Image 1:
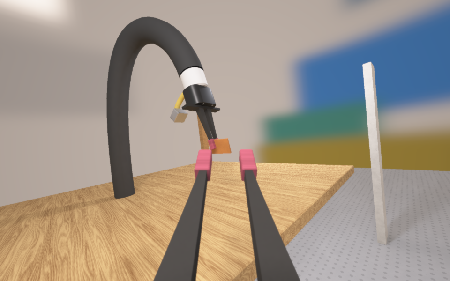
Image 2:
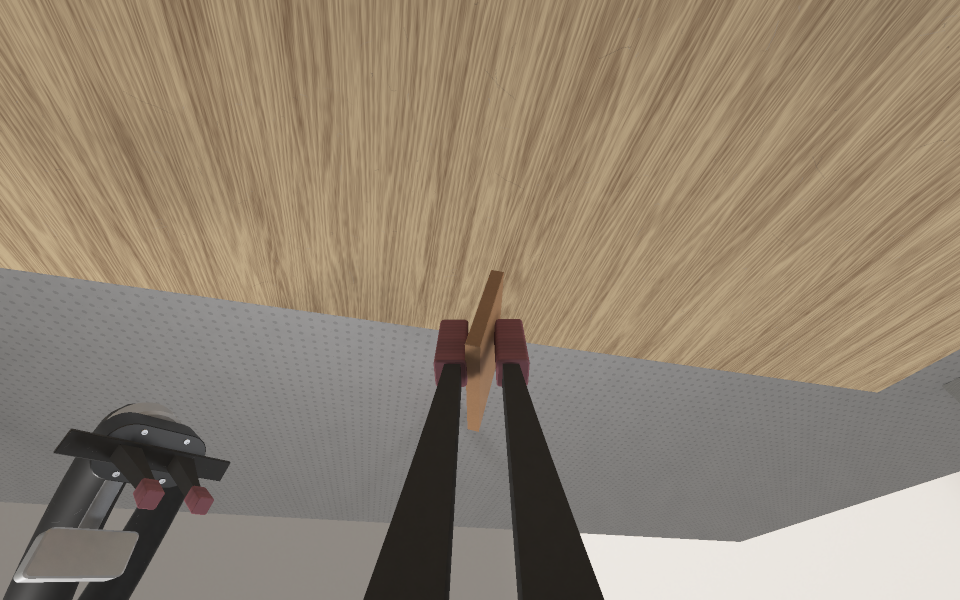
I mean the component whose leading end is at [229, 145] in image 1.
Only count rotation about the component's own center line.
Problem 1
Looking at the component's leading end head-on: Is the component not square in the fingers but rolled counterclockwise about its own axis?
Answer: Yes
